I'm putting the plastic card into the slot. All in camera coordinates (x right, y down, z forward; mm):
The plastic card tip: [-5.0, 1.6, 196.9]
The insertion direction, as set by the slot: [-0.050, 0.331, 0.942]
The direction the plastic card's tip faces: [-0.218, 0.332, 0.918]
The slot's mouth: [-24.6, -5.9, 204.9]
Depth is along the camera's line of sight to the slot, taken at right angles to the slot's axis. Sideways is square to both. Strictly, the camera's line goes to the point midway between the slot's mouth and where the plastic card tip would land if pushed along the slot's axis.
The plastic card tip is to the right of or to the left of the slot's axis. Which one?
right

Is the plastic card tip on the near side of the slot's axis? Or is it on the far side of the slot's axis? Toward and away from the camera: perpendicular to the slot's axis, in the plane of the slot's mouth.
near side

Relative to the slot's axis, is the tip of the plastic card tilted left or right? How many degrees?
left, 9.8°
